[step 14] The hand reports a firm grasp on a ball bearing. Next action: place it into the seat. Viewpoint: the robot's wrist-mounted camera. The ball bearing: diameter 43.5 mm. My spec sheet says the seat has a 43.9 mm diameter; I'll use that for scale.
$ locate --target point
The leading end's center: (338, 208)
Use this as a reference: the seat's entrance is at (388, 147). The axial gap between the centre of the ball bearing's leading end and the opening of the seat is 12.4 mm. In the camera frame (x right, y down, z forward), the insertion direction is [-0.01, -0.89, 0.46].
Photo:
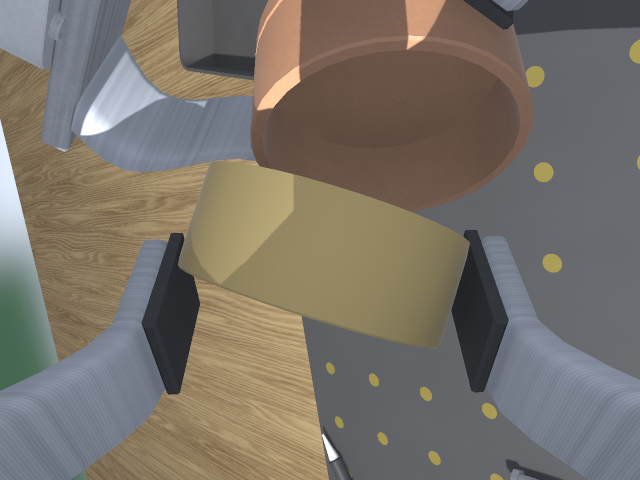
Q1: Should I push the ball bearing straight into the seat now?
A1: No. Tilt the ball bearing's tail end 20° right and 22° towards the camera, pivoting on its leading end. Shift the ball bearing 9.0 mm right and 1.0 mm away from the camera. Then slide it straight in.

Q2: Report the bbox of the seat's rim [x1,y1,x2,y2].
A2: [263, 51, 519, 210]

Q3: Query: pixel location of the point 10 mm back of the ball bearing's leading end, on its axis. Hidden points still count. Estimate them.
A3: (320, 266)

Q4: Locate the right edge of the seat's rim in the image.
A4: (516, 138)

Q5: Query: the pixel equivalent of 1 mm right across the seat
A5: 5.8

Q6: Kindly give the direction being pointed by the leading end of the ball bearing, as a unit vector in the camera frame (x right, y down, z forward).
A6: [0.30, -0.95, 0.05]

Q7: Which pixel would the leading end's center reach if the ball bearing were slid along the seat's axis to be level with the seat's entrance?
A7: (336, 147)
